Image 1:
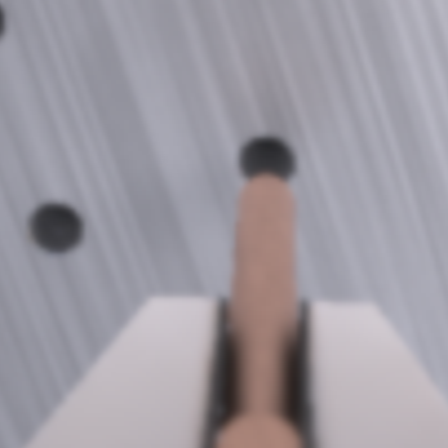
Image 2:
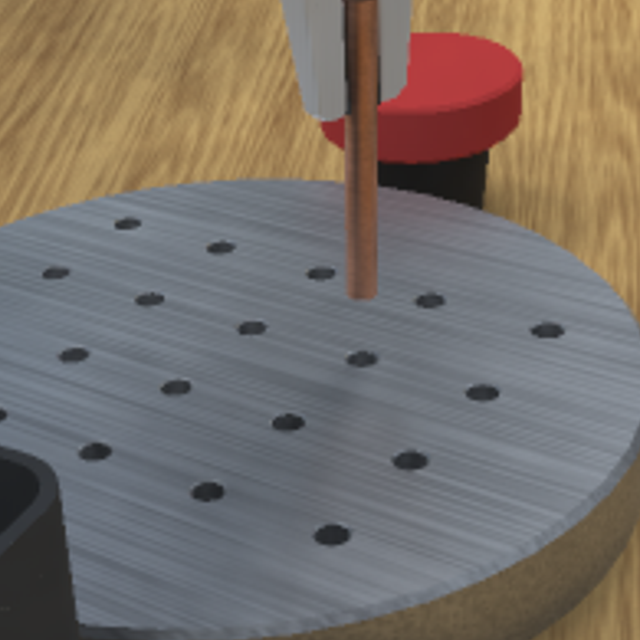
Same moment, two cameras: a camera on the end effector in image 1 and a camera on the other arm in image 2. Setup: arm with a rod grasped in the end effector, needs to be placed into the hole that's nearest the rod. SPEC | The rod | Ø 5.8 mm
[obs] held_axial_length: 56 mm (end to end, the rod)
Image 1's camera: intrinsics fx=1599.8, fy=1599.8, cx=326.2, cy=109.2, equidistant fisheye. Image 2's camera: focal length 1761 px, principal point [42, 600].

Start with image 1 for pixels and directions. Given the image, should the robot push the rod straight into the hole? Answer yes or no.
Yes. It's lined up and straight, so guide it straight in.
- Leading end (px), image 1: [266, 202]
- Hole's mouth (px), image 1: [266, 163]
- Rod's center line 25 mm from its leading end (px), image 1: [263, 291]
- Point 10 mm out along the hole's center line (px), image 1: [265, 191]
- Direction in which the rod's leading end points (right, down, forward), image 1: [-0.03, -0.26, 0.97]
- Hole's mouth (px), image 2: [362, 357]
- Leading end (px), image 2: [362, 293]
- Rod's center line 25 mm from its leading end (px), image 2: [361, 167]
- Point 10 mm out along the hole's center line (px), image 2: [361, 311]
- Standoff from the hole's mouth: 13.8 mm
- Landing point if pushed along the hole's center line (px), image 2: [362, 357]
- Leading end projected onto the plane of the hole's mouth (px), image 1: [267, 163]
